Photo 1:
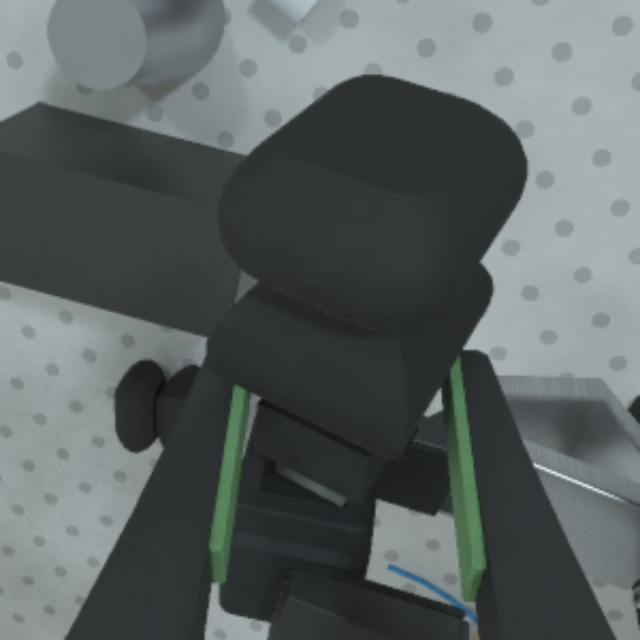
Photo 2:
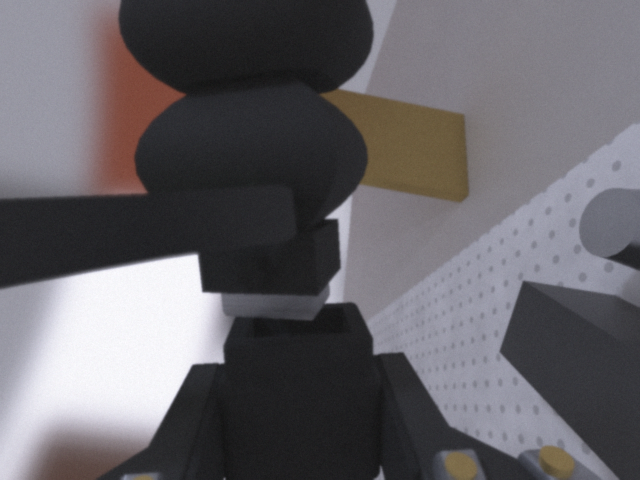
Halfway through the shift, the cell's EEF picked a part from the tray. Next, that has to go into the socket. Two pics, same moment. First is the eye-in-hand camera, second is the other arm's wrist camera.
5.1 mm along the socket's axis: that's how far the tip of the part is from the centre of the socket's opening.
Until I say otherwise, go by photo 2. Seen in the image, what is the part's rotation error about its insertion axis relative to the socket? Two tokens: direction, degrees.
clockwise 19
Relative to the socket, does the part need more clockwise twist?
No.
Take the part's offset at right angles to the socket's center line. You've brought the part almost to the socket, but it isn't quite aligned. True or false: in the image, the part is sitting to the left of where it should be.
True
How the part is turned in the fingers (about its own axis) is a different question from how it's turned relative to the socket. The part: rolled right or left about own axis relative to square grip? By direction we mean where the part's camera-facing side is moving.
left
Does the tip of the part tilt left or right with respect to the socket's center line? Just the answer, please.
right
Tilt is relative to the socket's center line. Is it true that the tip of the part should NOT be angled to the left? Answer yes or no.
no
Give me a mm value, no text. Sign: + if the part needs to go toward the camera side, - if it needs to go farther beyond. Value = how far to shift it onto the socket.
-4.0
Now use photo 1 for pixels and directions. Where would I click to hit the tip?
(334, 452)
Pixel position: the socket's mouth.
(312, 450)
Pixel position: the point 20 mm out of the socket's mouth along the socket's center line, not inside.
(323, 371)
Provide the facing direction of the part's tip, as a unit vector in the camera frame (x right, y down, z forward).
[-0.08, 0.79, 0.61]
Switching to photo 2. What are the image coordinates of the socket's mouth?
(298, 321)
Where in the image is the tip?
(279, 307)
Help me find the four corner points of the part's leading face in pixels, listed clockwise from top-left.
(226, 316), (252, 296), (328, 299), (312, 320)
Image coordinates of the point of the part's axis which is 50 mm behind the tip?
(258, 61)
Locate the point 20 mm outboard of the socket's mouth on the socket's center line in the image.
(295, 235)
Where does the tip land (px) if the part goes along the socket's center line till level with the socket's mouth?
(280, 329)
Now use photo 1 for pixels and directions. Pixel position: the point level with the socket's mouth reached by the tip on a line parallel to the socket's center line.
(331, 471)
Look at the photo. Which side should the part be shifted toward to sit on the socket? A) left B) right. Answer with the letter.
A
